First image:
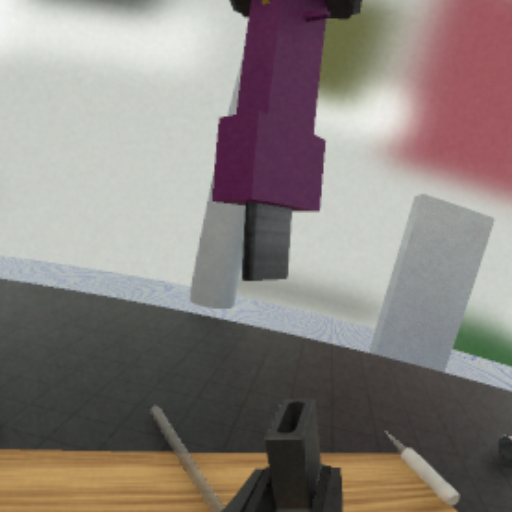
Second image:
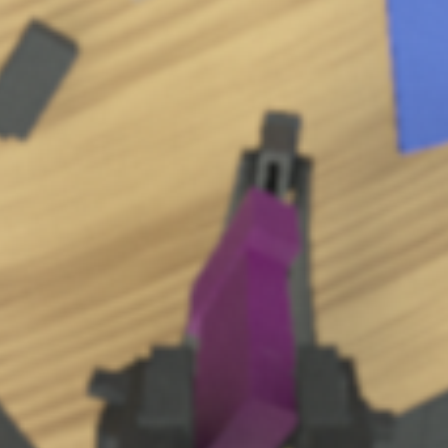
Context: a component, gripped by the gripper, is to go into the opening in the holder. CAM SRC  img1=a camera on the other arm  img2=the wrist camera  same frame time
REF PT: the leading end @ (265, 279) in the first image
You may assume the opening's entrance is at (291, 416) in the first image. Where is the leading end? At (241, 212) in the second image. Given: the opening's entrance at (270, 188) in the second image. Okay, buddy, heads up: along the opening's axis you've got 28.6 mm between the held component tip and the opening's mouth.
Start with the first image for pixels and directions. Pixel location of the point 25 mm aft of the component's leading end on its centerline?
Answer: (273, 166)
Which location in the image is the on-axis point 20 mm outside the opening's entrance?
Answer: (282, 326)
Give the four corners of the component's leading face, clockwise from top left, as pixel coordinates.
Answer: (240, 280), (278, 278), (288, 278), (251, 281)
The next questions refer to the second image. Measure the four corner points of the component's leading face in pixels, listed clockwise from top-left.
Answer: (252, 184), (263, 189), (231, 240), (220, 235)
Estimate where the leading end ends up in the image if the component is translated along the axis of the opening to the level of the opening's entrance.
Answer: (256, 154)
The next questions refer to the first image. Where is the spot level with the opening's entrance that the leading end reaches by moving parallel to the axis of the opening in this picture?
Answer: (278, 400)
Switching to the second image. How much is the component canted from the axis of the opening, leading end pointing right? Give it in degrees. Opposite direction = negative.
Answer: -6
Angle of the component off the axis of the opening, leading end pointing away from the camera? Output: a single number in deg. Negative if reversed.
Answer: 6
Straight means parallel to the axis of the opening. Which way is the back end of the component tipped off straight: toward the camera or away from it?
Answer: The back end is tipped toward the camera.
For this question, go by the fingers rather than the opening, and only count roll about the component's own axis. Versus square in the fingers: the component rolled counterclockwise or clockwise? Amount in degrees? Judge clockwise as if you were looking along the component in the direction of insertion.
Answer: 28 degrees clockwise
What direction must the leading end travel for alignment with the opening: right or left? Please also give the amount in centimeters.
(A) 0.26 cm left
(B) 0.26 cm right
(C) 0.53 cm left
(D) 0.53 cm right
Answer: D
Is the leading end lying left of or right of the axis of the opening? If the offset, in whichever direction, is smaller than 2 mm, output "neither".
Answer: Left
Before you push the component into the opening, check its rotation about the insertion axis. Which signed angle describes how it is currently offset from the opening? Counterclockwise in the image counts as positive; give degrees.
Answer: -22°
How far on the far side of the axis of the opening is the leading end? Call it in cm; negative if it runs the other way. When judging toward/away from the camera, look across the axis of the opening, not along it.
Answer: -0.89
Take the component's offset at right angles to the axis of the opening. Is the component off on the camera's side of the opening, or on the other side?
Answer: the camera's side
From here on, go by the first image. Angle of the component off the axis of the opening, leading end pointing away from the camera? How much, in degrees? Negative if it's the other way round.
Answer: -4
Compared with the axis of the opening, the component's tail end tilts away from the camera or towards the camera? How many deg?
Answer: 4 degrees away
